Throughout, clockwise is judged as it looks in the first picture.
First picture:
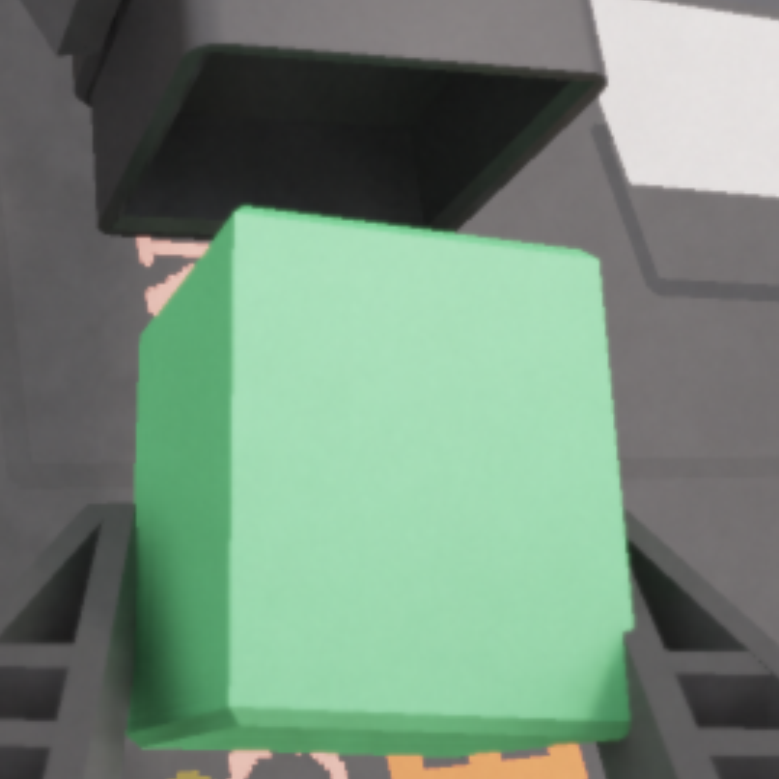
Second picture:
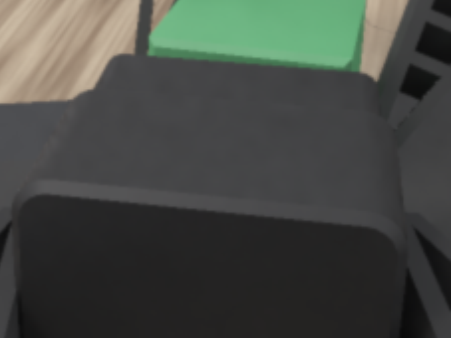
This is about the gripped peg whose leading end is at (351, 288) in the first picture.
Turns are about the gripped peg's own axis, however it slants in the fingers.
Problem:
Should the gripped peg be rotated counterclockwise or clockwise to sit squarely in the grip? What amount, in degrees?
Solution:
Counterclockwise, 18.6°
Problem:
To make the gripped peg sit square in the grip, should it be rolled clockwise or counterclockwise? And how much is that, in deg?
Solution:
Counterclockwise, 18.6°
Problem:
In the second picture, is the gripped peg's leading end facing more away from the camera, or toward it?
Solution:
Toward
